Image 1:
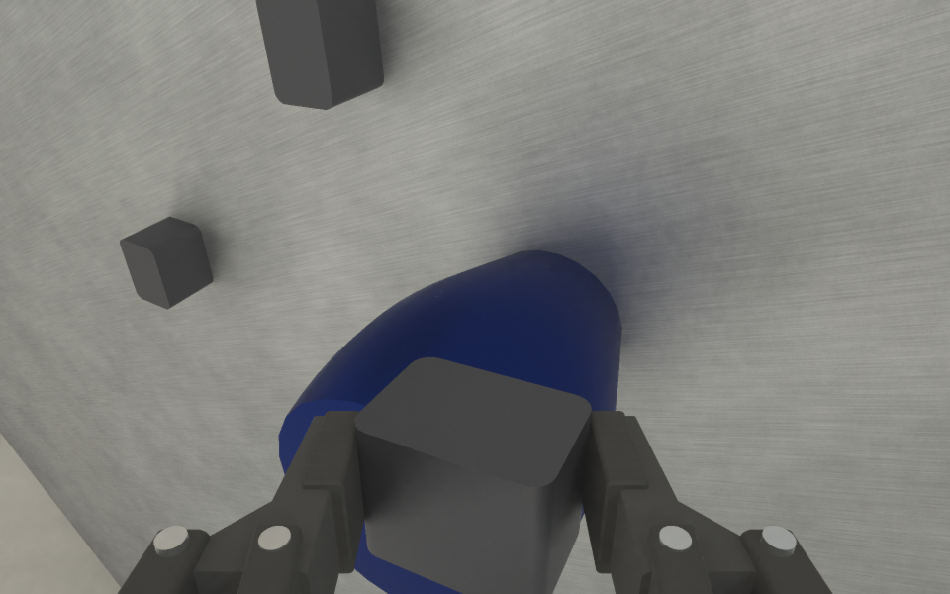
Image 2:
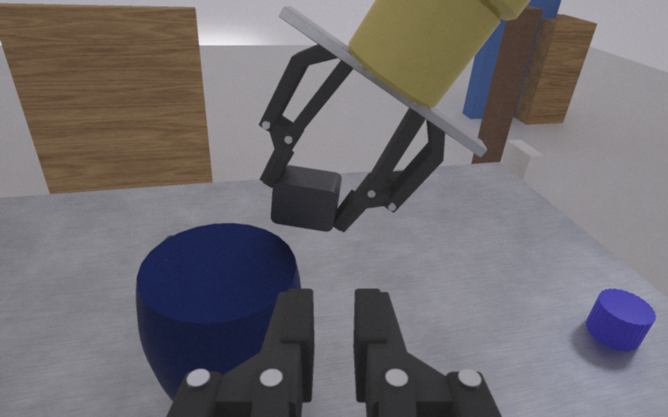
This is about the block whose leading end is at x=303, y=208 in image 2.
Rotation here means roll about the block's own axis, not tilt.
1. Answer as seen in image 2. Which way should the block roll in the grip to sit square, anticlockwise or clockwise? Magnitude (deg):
Clockwise, 26°
